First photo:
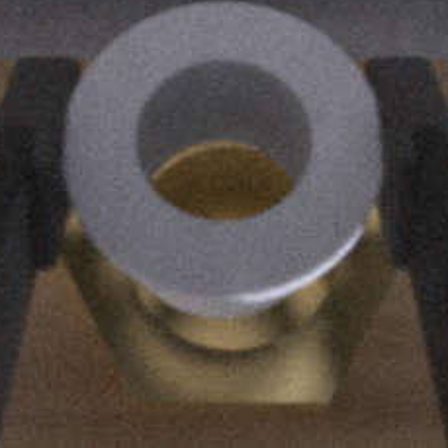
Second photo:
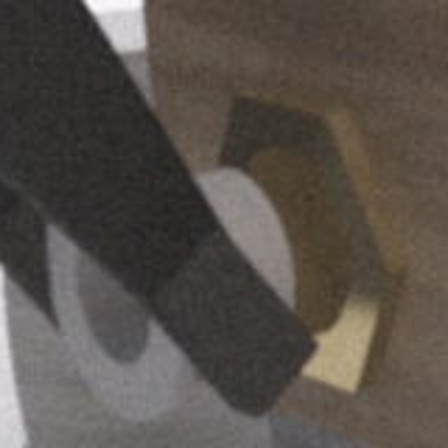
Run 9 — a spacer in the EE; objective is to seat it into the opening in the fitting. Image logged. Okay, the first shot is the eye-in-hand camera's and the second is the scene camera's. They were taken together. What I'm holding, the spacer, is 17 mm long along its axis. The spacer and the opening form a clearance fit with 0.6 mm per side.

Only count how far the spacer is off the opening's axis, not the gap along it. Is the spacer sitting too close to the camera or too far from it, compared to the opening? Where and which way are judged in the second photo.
Too close
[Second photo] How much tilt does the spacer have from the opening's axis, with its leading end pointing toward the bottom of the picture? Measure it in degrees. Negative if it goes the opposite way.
1
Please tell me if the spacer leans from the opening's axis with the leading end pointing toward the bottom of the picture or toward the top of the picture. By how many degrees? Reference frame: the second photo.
1° down
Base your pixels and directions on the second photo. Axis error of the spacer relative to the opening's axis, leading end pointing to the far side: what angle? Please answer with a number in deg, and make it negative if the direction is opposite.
0
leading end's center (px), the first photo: x=222, y=212
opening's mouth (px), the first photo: x=231, y=242
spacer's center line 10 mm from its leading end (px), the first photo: x=222, y=170
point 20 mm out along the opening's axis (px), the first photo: x=232, y=158
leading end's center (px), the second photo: x=241, y=259
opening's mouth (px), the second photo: x=293, y=241
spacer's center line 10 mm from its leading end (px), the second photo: x=167, y=280
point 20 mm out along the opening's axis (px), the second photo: x=147, y=285
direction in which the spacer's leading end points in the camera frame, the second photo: [0.79, -0.17, 0.59]
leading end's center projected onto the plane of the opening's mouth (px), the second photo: x=298, y=242
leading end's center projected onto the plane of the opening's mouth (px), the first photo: x=222, y=242
